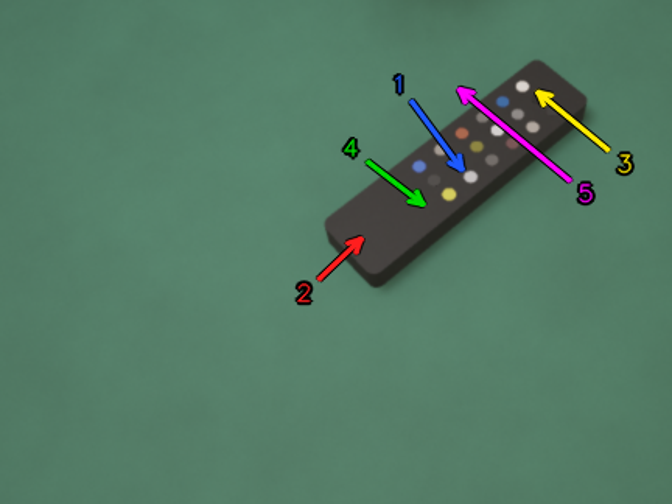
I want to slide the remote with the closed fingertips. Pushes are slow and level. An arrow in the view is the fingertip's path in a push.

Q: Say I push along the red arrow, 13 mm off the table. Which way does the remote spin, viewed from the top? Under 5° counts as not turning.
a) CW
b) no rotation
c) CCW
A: b
